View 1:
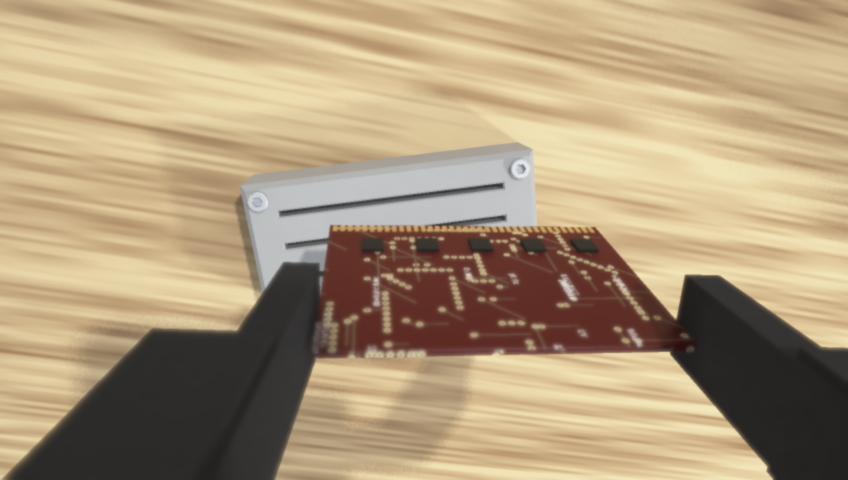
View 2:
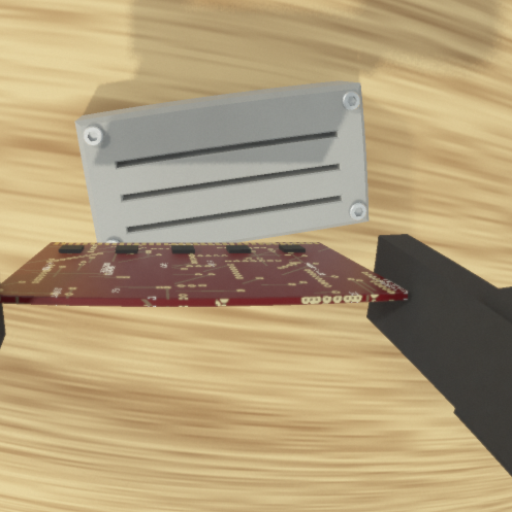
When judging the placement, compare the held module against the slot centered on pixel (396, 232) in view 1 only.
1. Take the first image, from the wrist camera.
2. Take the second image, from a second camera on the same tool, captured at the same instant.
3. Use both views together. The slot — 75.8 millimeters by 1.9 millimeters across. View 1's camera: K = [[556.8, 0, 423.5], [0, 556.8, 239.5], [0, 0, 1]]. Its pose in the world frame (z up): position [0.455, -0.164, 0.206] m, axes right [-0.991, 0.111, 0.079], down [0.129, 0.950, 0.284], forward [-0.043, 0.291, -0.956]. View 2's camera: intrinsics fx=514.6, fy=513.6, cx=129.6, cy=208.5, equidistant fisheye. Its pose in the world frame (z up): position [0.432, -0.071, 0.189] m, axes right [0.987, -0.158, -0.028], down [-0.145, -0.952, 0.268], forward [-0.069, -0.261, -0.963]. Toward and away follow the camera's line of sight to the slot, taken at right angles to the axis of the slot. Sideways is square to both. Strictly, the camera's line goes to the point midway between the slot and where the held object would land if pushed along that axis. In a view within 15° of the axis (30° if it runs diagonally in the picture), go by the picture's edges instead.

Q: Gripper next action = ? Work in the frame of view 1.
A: Swing the held module's tail end 10° up in the image, pivoting on its leading end. Roll it 8° counterclockwise, as seen from its tail end. Move the held module 1.87 cm left and 1.00 cm down in the image. Then slide it straight in.
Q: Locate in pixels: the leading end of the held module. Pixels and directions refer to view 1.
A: (465, 228)
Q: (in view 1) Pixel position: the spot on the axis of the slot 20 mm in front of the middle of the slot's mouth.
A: (398, 250)
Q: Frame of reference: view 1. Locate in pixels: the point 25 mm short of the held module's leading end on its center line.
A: (482, 272)
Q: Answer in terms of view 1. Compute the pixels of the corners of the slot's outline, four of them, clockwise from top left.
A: (288, 243), (501, 216), (502, 221), (289, 249)
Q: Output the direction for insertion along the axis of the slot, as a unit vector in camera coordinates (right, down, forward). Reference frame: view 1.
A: [-0.08, -0.28, 0.96]
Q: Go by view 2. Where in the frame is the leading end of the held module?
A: (186, 245)
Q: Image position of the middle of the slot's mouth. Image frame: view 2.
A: (234, 181)
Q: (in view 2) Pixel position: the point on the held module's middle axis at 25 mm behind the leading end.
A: (193, 264)
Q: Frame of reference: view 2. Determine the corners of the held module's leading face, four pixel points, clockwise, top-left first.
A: (56, 242), (313, 241), (312, 247), (56, 247)
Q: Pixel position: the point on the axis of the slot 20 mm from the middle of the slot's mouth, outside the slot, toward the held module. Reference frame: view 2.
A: (245, 196)
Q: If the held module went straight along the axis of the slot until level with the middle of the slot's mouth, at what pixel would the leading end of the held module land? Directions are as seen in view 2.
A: (179, 212)
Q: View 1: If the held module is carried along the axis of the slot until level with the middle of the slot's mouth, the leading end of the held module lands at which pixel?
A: (451, 202)
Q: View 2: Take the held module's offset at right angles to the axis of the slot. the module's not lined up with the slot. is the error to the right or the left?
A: to the left
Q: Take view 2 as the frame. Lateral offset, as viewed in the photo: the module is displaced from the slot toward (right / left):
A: Left
